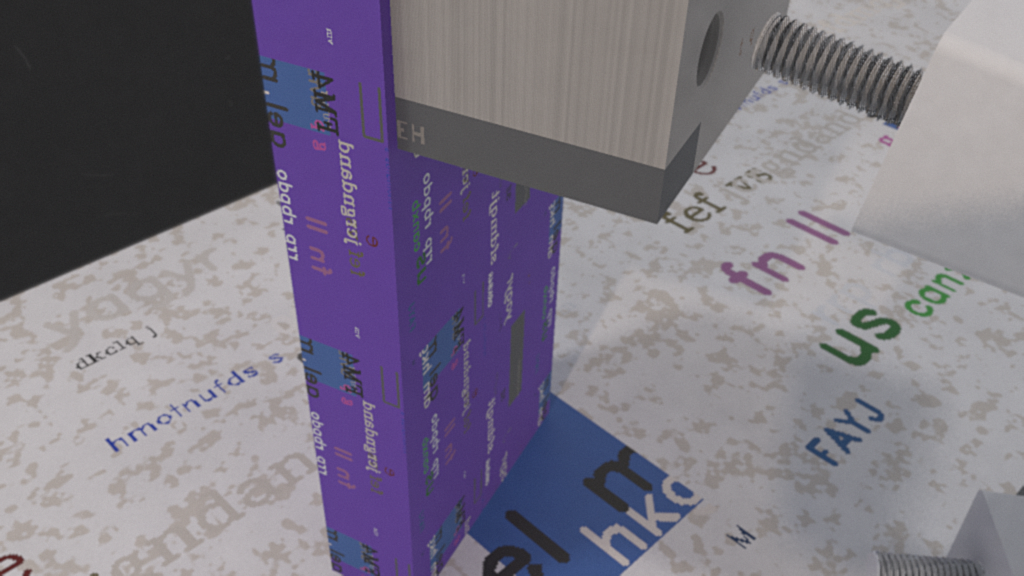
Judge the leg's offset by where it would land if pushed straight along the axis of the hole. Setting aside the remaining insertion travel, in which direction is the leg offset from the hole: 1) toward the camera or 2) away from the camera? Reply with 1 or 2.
2

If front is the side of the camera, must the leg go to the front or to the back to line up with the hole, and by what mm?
To the front, 6.6 mm.

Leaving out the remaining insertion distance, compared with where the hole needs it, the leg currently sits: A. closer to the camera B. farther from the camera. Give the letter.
B

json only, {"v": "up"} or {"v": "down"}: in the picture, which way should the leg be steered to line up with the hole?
{"v": "down"}

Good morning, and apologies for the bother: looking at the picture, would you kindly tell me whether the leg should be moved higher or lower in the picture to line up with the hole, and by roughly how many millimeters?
Lower, by 2.7 mm

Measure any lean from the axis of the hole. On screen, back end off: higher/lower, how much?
Lower, 9°

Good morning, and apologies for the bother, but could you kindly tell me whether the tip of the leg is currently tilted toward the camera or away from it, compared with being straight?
Away

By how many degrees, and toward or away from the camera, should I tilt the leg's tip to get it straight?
3 degrees, toward the camera.
